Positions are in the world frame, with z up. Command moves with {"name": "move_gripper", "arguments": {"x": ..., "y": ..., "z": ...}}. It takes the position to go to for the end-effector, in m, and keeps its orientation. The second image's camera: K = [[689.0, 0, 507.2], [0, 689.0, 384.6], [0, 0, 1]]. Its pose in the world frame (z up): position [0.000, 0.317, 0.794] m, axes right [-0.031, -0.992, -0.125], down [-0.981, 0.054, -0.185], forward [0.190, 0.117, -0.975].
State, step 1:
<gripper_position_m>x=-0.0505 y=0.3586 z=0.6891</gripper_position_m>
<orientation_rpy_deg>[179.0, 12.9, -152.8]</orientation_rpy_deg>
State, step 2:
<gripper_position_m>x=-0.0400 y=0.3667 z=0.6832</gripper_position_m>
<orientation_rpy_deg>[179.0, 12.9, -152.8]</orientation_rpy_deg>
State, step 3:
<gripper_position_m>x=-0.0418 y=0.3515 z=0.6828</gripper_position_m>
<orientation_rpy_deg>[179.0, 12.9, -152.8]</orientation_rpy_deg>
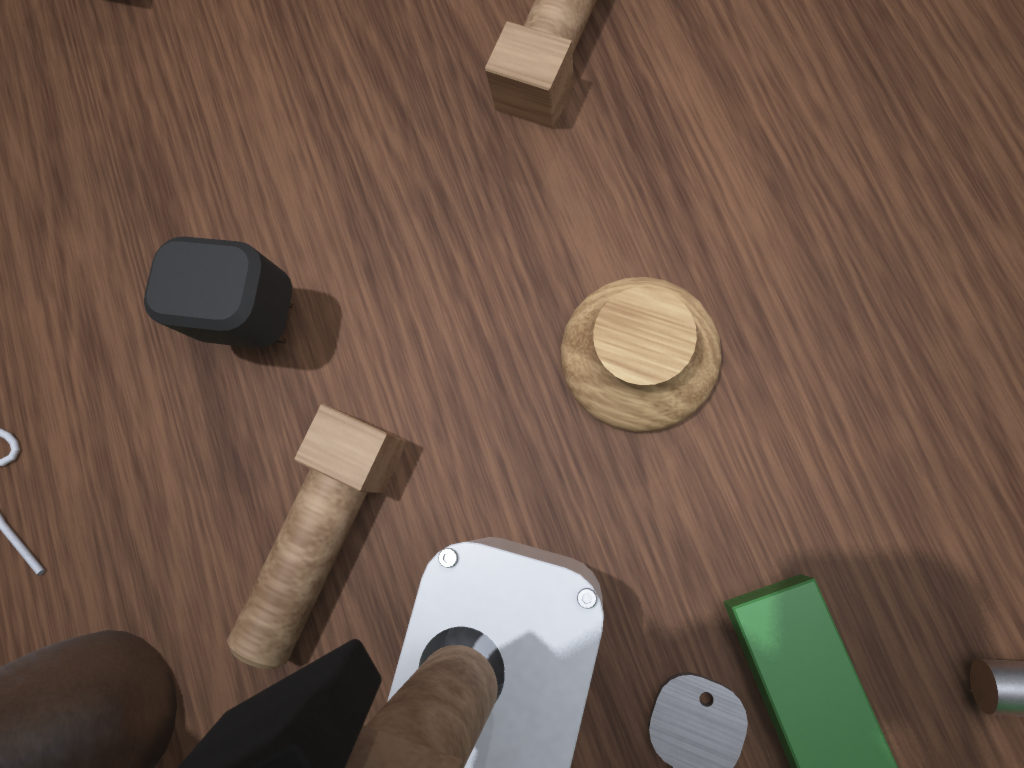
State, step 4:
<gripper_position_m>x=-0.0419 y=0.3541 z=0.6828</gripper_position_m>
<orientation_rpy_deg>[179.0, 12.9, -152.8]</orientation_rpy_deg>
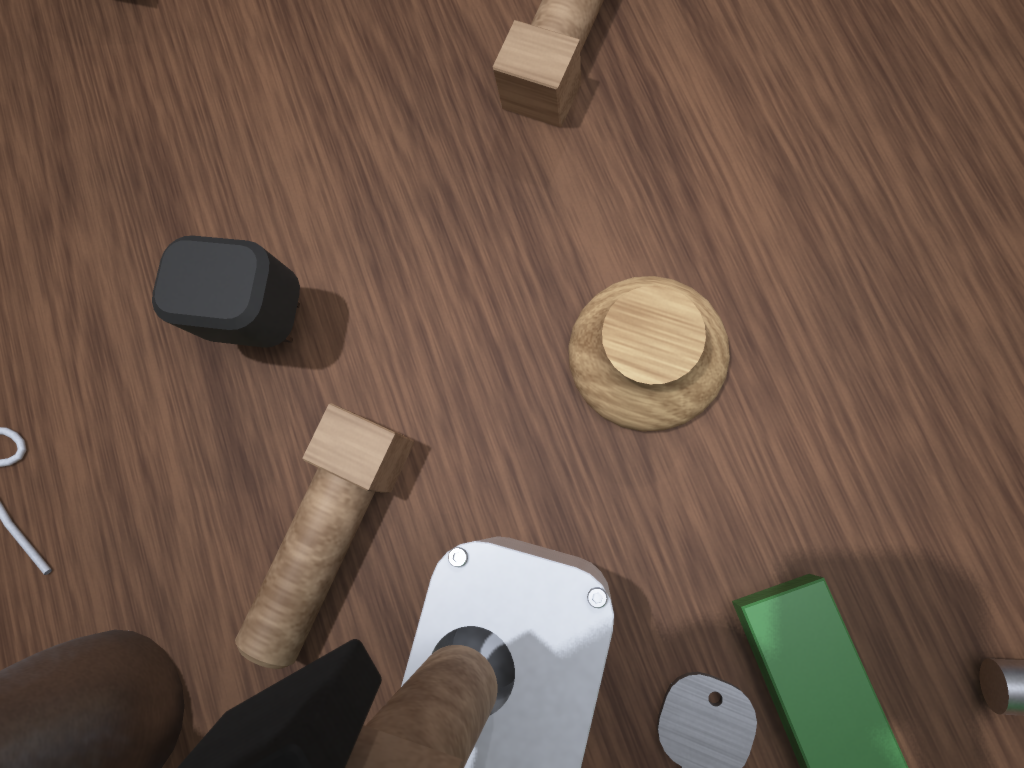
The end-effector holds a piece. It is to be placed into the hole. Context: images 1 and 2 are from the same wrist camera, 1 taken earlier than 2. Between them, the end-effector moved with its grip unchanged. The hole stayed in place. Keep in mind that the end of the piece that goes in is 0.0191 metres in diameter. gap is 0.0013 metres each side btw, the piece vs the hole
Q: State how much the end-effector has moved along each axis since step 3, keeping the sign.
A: x=-0.0001 y=0.0026 z=0.0000
